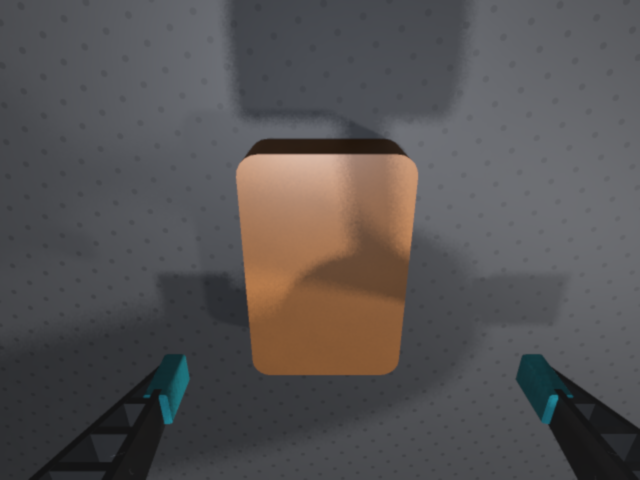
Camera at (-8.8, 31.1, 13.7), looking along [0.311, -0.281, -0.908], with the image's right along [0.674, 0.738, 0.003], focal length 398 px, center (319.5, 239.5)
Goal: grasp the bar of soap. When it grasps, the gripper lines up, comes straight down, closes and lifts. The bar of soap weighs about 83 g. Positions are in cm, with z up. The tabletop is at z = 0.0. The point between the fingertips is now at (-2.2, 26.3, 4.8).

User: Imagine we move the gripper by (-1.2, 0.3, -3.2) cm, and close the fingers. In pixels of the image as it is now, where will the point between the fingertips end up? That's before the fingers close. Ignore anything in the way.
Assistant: (328, 278)

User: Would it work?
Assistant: Yes.

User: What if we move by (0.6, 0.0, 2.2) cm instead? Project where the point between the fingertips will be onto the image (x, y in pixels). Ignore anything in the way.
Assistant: (375, 445)

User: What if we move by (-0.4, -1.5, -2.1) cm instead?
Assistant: (305, 339)
